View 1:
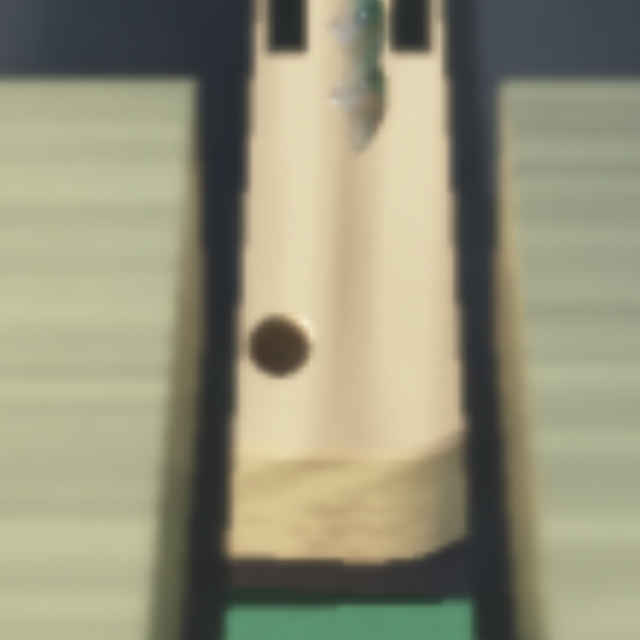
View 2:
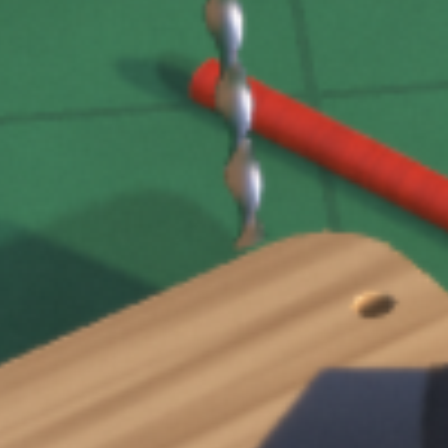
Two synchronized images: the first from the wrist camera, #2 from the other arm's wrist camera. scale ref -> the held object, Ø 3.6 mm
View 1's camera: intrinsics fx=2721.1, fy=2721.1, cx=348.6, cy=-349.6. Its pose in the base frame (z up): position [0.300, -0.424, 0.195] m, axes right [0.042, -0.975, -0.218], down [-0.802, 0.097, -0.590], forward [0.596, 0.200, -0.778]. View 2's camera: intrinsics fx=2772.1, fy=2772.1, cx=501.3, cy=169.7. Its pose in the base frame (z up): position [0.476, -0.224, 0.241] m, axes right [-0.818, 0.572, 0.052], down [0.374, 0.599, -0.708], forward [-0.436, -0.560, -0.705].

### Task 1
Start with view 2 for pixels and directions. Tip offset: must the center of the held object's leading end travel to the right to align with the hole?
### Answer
Yes
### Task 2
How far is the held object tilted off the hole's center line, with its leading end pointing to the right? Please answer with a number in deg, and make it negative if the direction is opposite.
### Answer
-1
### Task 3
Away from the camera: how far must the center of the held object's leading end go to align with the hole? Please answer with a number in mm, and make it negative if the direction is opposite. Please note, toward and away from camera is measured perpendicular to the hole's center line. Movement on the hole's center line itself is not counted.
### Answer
+0.6
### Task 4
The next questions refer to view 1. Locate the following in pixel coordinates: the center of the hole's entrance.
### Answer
(280, 345)
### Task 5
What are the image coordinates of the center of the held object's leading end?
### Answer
(359, 127)
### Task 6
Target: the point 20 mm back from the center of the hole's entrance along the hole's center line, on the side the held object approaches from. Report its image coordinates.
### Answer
(273, 210)
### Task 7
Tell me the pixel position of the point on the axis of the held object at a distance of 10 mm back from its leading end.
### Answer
(357, 55)
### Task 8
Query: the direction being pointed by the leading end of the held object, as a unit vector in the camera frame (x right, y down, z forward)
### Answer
[0.01, 0.58, 0.82]
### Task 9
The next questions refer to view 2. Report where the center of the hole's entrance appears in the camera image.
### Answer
(374, 304)
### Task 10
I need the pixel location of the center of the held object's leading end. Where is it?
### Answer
(250, 240)
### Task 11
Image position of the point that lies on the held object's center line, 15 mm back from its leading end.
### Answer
(234, 113)
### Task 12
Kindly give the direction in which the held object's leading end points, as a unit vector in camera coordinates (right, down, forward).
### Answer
[0.05, 0.82, 0.56]
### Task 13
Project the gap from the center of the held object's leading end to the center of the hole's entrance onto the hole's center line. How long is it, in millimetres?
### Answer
10.4 mm
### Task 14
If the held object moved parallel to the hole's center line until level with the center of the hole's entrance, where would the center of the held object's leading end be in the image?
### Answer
(263, 324)
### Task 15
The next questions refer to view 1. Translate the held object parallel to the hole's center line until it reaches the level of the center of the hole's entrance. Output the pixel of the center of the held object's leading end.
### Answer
(358, 199)
